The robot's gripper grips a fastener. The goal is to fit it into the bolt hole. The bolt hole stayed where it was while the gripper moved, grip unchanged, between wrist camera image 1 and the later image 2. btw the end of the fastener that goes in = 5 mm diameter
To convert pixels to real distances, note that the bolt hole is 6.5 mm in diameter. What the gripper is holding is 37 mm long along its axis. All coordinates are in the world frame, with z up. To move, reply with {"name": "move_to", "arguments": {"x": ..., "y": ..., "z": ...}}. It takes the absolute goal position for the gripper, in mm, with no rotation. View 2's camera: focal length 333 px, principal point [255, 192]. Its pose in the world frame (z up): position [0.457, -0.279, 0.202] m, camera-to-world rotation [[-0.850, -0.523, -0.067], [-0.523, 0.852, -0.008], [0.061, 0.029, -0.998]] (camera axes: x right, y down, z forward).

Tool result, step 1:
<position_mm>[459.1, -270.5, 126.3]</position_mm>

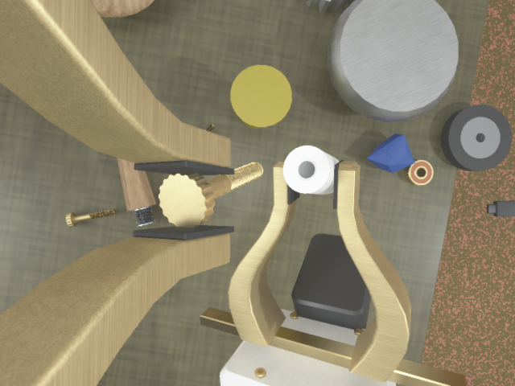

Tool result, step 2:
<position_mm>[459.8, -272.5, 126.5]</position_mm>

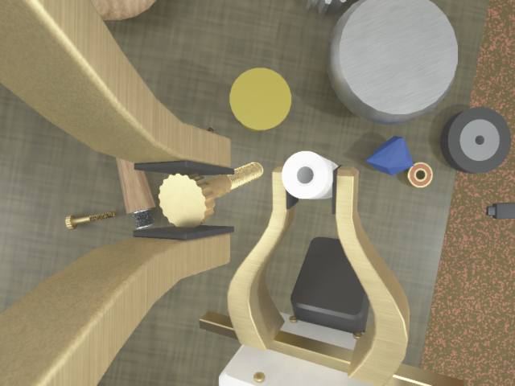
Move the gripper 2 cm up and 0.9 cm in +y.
{"name": "move_to", "arguments": {"x": 459.8, "y": -263.5, "z": 146.5}}
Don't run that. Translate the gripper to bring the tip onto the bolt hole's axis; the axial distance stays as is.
{"name": "move_to", "arguments": {"x": 454.8, "y": -276.0, "z": 129.9}}
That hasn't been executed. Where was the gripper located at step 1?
[459.1, -270.5, 126.3]
